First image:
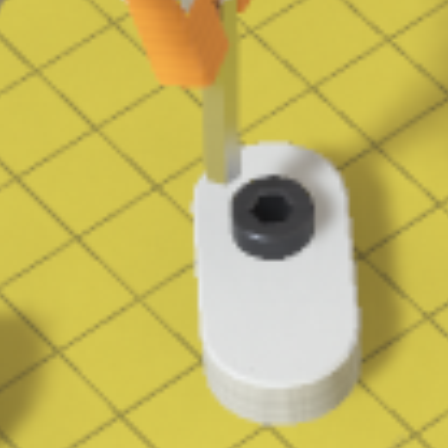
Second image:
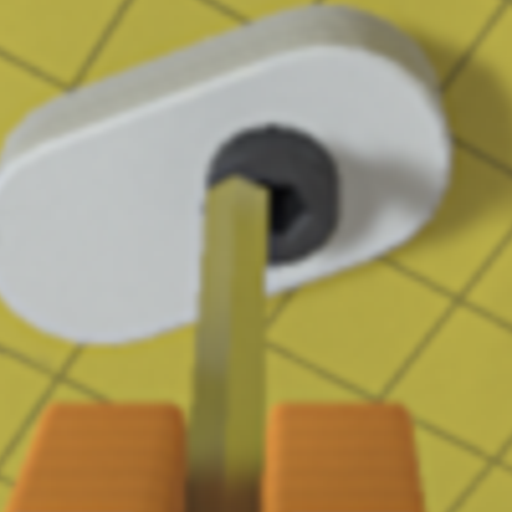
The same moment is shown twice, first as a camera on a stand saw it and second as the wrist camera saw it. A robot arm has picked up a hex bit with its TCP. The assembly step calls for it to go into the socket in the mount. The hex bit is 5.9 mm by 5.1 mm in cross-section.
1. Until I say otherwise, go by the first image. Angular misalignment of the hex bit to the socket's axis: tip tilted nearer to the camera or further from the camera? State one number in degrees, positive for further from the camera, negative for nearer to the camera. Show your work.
Tip at (222, 172)
30 mm back along its center line: (218, 40)
If it were straight, that would be at (211, 41)
The difference has a component of 0.2 px further from the camera
At about 5.23 px/mm, that's 0.2 / 5.23 = 0.0 mm
Its rear end leans asin(0.0 / 30) = 0° that way
=> 0
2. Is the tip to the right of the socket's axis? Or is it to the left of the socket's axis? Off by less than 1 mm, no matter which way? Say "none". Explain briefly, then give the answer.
Tip at (222, 172), socket at (271, 206)
Gap along the axis ≈ 9.4 mm
Pushed straight in, it lands at (225, 210)
Its miss has a component of 46.6 px to the left
Scale that way ≈ 6.55 px/mm
Offset = 46.6 / 6.55 = 7.1 mm
=> Left
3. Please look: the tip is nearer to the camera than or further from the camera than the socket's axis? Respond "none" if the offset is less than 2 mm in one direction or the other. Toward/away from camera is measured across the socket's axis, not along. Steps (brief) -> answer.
The first image: tip at (222, 172), socket at (271, 206)
The second image: tip at (235, 203), socket at (272, 211)
Let g be the gap along the axis, d the offset away from the first image's camera, and s the offset to the right in the first image
s ≈ -7.1 mm
In the first image it looks 5.6 mm out along the axis: 0.63 g + 0.78 d + 0.01 s = 5.6
In the second image it looks -0.6 mm out along the axis: 0.52 g - 0.34 d + 0.78 s = -0.6
Solving: g = 9.3 mm, d = -0.3 mm
=> none
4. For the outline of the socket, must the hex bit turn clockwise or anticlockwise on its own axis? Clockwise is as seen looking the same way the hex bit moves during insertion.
Anticlockwise
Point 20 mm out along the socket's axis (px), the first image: (266, 122)
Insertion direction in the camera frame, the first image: [0.01, 0.54, 0.84]
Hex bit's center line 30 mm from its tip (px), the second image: (227, 449)
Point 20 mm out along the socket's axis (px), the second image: (269, 342)
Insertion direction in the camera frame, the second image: [-0.01, -0.39, 0.92]
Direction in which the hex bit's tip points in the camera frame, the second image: [-0.03, -0.42, 0.91]
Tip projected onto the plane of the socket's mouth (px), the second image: (239, 150)
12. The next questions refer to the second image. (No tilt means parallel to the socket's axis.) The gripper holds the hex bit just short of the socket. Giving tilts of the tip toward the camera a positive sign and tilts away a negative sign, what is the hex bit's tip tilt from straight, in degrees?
+2°
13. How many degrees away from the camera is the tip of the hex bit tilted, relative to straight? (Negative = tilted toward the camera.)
-2°
